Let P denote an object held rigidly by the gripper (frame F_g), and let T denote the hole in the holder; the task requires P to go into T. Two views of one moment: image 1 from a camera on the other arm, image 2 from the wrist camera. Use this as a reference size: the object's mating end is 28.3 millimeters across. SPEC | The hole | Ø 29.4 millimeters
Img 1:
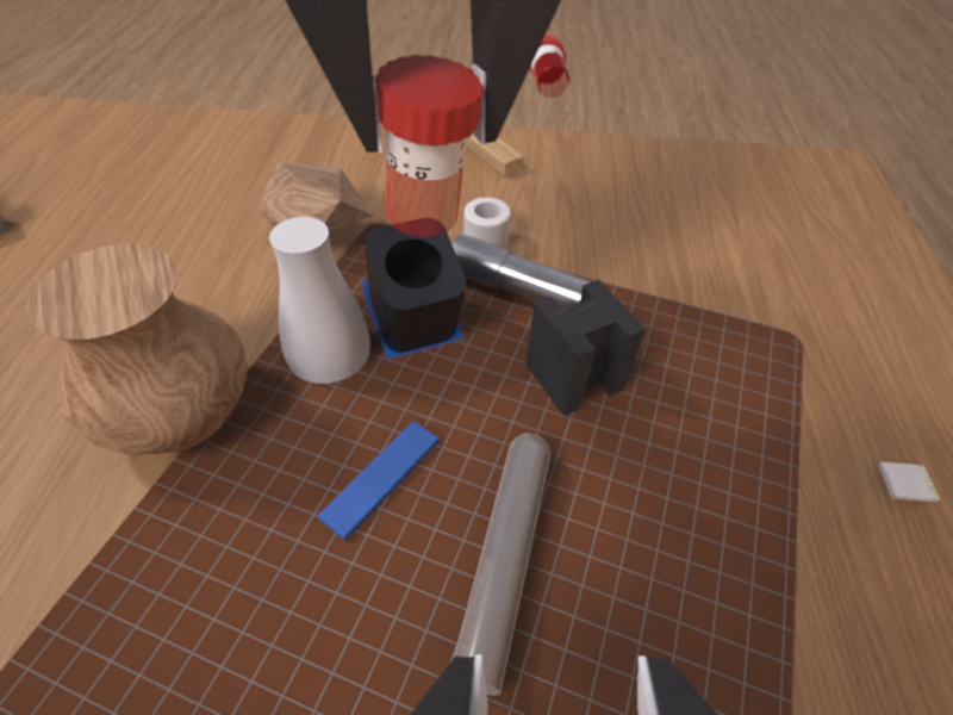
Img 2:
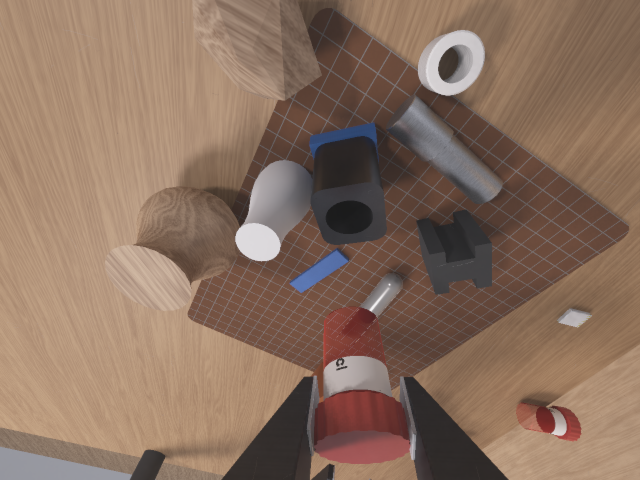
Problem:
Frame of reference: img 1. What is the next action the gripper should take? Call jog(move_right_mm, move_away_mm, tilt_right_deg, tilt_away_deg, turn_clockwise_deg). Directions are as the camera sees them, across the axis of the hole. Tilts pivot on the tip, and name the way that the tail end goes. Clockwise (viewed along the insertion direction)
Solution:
jog(-2.3, 16.9, 0, -13, 0)
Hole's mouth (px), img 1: (414, 263)
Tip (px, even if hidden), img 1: (422, 214)
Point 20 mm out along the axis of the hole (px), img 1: (415, 239)
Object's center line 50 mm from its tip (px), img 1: (429, 95)
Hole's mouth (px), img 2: (349, 218)
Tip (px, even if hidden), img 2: (350, 322)
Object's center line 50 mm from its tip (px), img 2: (360, 433)
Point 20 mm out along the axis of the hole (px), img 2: (350, 243)
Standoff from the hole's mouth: 60 mm
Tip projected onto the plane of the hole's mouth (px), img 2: (347, 236)
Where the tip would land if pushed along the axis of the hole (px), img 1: (416, 292)
